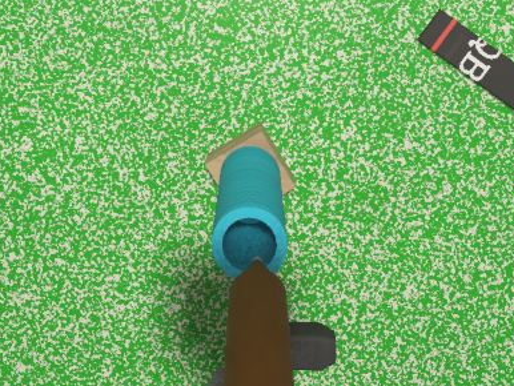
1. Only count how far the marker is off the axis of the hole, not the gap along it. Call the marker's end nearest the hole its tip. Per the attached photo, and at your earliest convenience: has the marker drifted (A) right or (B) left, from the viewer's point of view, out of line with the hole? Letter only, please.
A
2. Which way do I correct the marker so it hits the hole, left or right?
left
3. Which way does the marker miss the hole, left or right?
right
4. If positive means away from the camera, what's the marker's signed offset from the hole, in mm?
+4.0 mm
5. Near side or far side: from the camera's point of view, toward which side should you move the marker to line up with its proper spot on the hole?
Near side
